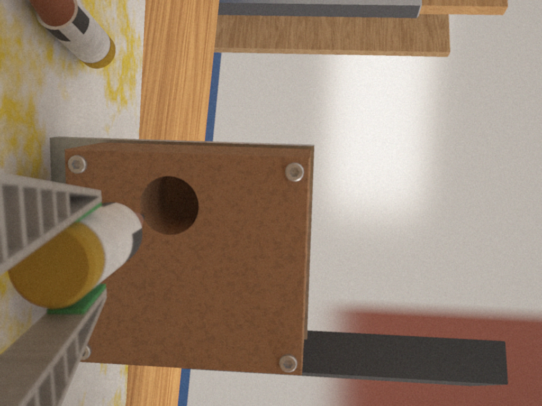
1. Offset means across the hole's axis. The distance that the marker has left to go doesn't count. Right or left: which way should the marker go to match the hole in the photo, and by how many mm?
Right, 7.5 mm
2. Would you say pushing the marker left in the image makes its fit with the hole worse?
Yes
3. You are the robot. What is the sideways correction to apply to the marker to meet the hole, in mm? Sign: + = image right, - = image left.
+7.5 mm
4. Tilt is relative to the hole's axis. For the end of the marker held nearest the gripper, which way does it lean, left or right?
right
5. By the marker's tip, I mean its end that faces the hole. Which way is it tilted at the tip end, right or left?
left
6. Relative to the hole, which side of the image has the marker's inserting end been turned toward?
Left
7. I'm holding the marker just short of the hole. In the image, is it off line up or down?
down
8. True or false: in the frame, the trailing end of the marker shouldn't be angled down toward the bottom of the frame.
False
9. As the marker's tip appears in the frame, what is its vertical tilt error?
Tip tilted down
